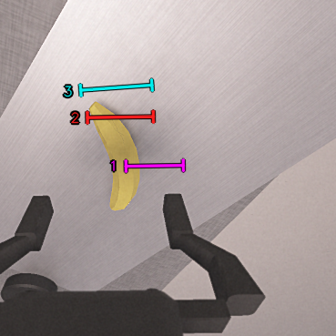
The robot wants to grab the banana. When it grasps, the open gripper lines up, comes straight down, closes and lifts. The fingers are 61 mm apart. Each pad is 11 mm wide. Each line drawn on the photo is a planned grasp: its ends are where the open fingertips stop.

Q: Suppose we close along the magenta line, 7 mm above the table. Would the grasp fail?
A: Yes.
